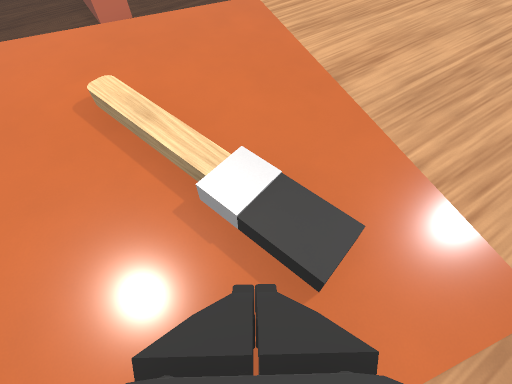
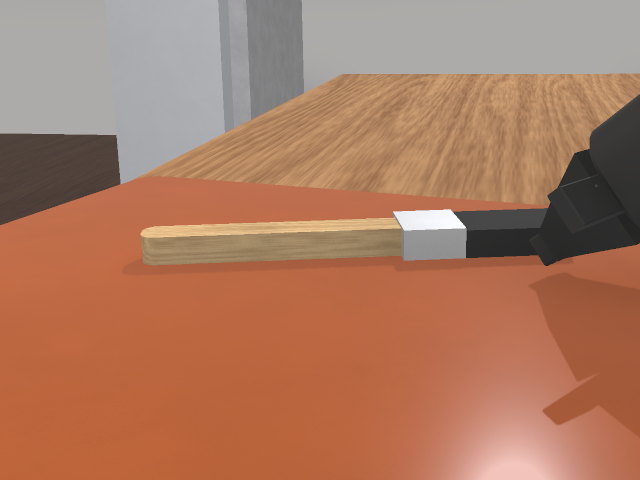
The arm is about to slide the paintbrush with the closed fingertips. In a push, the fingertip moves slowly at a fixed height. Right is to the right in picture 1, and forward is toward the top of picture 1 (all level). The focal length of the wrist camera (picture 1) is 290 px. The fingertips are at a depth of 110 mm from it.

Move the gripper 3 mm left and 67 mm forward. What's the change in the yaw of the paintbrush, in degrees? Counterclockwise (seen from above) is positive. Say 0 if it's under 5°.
20

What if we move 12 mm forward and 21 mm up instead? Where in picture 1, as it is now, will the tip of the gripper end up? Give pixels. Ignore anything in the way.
(254, 245)
